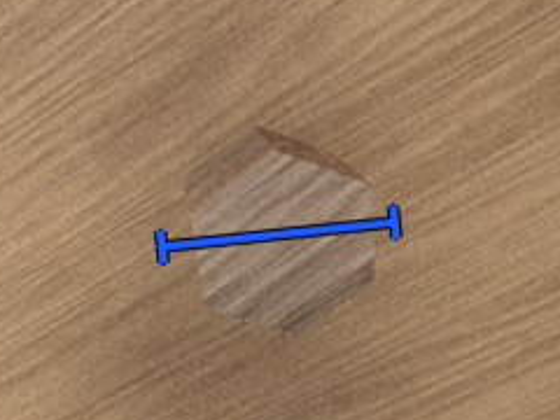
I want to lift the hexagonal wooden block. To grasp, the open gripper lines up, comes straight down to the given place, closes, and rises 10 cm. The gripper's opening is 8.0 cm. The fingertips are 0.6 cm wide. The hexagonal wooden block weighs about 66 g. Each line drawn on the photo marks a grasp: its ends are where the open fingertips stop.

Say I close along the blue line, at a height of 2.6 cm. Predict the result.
It's held firmly, and lifts cleanly.
